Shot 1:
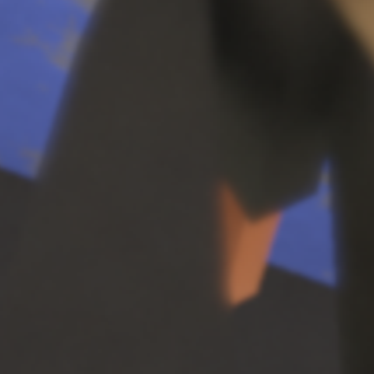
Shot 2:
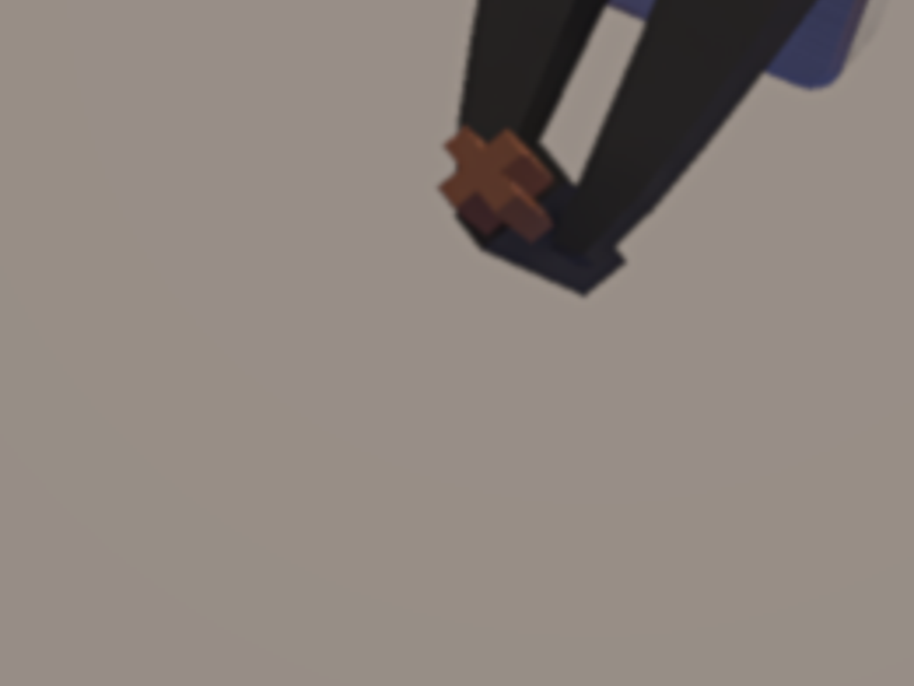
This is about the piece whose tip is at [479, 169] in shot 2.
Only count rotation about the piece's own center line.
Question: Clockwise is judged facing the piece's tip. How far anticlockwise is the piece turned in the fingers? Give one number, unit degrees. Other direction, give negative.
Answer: -27
